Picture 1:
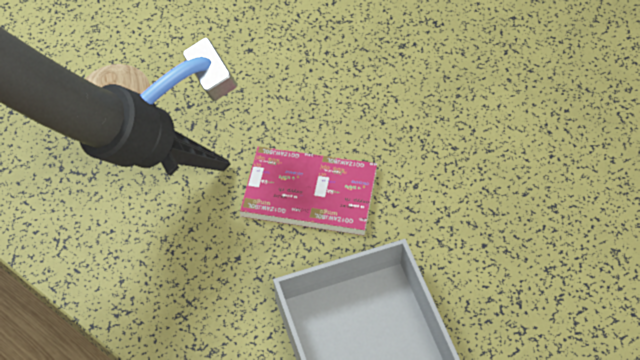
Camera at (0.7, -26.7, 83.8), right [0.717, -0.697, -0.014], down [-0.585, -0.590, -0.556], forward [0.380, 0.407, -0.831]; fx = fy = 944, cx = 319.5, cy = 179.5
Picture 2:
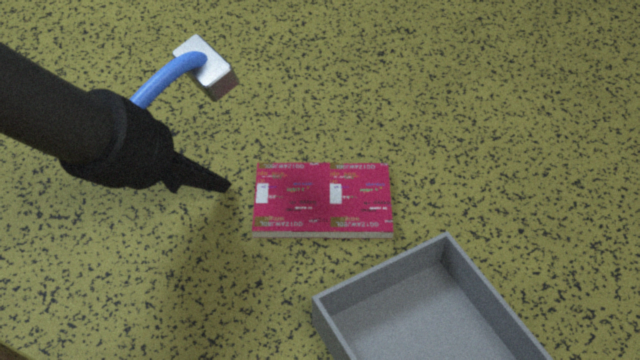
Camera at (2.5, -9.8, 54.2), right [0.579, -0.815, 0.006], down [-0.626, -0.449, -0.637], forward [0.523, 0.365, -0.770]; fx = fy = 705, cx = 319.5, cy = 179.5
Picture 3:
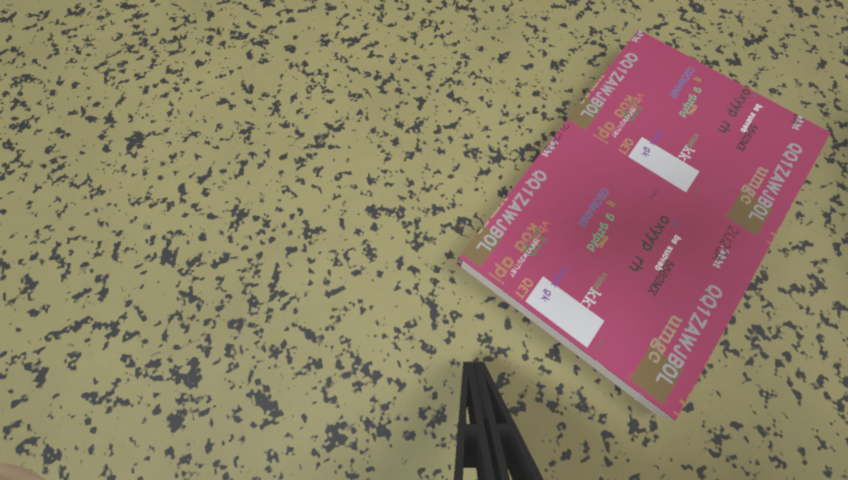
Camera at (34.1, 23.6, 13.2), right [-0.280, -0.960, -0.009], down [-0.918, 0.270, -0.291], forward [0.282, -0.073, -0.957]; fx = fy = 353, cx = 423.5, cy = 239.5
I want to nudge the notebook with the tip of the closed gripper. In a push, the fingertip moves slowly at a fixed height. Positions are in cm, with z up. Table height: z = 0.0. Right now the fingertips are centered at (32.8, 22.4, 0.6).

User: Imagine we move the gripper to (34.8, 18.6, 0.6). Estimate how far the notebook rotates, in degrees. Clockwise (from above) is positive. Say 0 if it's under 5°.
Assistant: 0
